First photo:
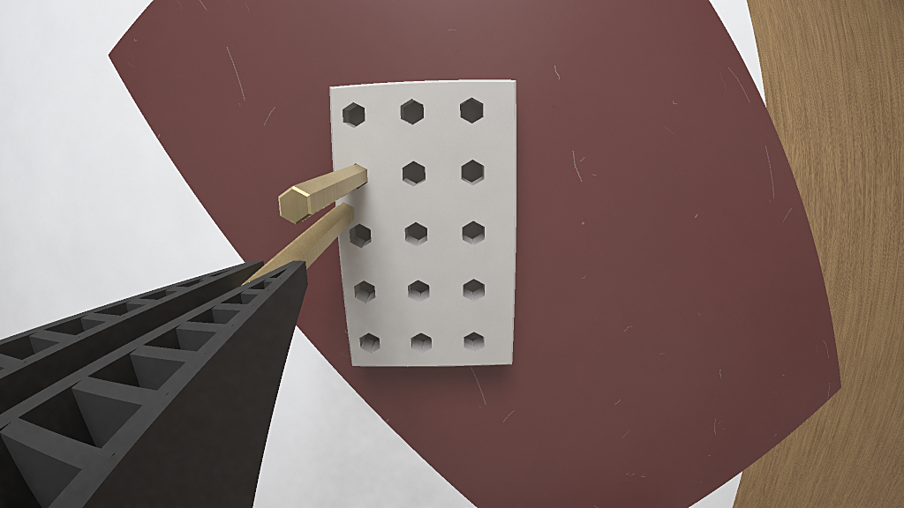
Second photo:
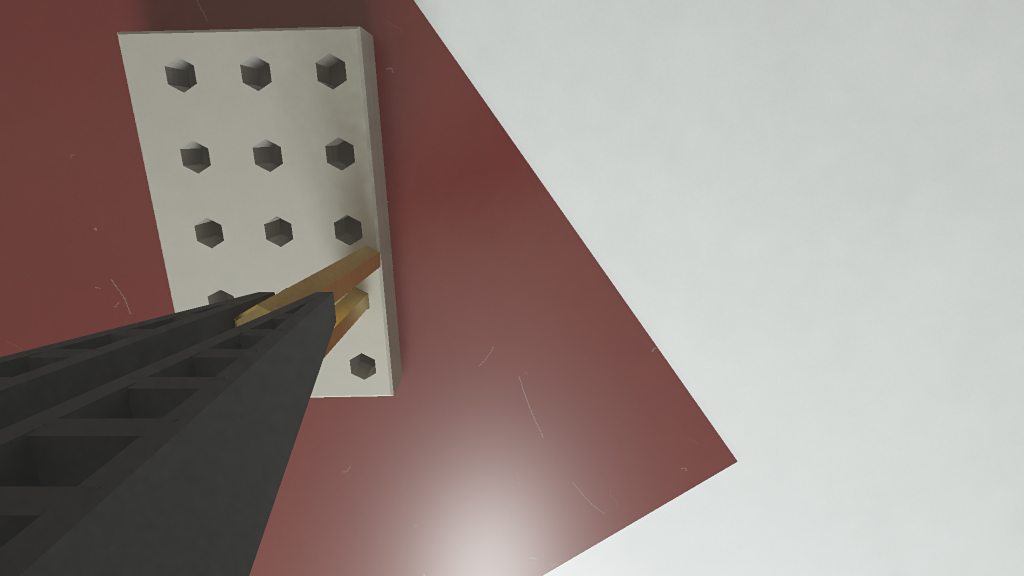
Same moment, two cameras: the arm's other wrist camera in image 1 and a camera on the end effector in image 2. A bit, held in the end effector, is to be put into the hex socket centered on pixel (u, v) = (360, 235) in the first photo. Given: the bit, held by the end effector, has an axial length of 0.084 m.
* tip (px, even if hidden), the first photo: (344, 213)
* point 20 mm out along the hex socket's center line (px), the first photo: (349, 248)
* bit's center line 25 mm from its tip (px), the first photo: (325, 230)
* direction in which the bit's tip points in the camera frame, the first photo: [0.04, -0.33, 0.94]
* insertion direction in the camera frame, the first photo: [0.00, -0.27, 0.96]
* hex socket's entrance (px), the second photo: (348, 230)
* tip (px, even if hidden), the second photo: (368, 259)
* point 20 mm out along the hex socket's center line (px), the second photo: (327, 241)
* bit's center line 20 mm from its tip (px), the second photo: (352, 269)
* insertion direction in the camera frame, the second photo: [0.00, -0.27, 0.96]
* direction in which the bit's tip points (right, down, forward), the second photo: [-0.04, -0.20, 0.98]
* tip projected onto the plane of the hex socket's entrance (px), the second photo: (368, 258)
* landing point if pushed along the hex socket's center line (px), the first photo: (344, 212)

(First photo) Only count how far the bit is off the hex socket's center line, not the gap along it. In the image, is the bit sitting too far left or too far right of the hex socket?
Left

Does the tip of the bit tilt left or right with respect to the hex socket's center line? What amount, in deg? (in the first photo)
2° right

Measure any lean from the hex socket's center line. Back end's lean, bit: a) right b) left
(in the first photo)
b

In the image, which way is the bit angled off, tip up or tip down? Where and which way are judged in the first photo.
Tip up

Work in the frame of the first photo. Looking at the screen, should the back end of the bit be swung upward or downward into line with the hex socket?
upward

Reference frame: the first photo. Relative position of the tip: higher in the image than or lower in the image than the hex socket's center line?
higher

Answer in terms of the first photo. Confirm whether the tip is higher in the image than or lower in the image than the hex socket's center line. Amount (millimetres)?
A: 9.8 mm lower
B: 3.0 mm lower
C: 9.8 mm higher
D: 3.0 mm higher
C

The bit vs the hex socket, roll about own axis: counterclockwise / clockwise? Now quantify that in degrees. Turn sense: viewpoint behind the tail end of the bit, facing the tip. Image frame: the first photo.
1° clockwise

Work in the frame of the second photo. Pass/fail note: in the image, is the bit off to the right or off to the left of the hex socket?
Off to the right

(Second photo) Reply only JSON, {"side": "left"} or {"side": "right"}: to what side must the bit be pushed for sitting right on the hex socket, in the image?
{"side": "left"}
